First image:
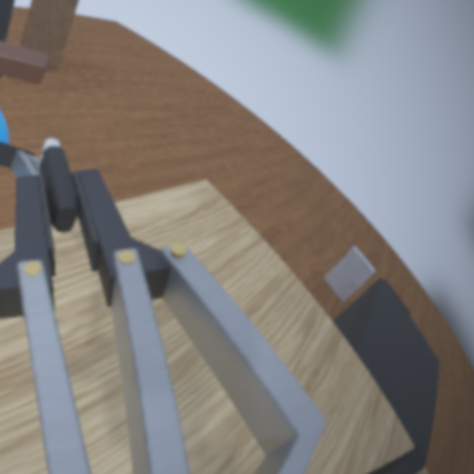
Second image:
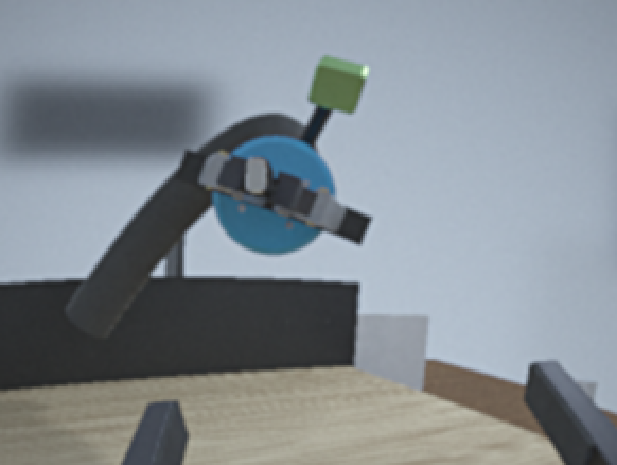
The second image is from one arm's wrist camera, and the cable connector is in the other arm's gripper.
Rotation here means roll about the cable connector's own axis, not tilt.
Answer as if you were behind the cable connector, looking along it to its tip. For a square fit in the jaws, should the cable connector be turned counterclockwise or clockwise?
counterclockwise

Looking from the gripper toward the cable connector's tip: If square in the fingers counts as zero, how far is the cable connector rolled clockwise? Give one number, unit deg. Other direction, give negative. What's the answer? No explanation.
18.4
